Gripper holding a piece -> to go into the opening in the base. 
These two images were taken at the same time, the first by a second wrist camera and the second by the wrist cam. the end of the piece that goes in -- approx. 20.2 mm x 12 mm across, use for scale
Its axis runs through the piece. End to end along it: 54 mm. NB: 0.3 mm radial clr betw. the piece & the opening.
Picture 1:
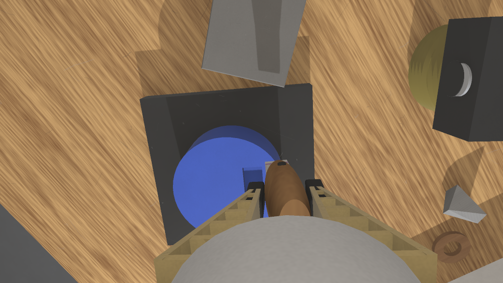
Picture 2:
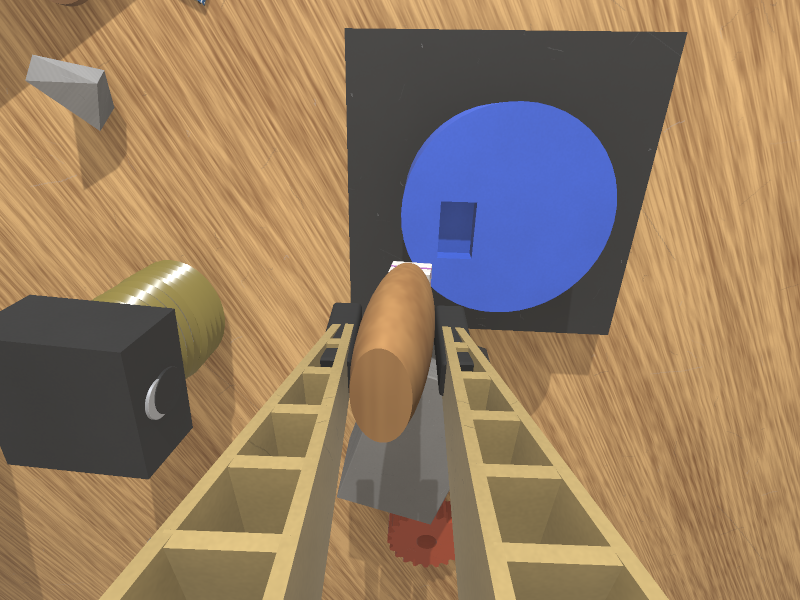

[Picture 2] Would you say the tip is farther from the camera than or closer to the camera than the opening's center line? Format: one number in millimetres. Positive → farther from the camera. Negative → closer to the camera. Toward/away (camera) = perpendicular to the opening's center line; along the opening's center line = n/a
10.9
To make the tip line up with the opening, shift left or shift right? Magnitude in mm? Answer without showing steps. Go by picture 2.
17.1 mm right
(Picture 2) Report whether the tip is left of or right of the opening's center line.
Left
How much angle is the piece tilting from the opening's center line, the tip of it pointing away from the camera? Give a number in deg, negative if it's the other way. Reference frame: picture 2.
-1
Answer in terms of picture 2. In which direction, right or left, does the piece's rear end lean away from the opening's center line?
Left
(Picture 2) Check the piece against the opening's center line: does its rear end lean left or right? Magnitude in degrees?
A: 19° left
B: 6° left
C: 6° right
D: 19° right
B
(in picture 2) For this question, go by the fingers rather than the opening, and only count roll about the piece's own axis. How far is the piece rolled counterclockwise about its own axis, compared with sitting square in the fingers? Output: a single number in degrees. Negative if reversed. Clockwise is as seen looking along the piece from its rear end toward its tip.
0
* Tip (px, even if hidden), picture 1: [276, 177]
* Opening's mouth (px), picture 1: [253, 181]
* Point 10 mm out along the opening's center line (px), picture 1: [252, 188]
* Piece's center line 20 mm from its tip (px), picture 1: [282, 192]
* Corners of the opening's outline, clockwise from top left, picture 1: [242, 167], [261, 166], [264, 195], [245, 196]
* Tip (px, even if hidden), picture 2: [411, 290]
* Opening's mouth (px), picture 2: [456, 231]
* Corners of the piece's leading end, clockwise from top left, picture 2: [394, 261], [431, 264], [428, 318], [393, 315]
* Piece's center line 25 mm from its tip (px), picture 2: [400, 329]
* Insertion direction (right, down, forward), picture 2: [0.06, -0.40, 0.91]
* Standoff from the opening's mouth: 25.1 mm
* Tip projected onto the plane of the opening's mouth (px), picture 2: [413, 264]
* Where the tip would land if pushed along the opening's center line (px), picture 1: [275, 161]
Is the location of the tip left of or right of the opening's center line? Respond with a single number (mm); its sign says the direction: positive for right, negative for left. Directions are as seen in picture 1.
14.1
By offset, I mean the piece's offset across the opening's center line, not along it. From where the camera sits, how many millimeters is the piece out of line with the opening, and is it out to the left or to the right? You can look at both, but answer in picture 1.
14.1 mm, to the right
